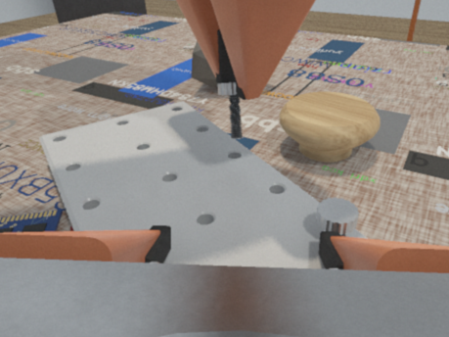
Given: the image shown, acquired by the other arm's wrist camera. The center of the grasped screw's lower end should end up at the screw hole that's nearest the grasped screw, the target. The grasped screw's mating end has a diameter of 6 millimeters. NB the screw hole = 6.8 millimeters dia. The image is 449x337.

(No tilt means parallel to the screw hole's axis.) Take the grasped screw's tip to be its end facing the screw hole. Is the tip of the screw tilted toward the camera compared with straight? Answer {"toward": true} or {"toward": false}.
{"toward": true}
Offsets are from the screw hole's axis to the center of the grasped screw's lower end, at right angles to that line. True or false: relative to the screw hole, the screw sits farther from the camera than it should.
False
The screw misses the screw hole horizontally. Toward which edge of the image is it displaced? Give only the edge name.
right
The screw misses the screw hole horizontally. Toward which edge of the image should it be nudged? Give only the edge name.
left
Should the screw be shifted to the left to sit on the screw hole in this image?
Yes
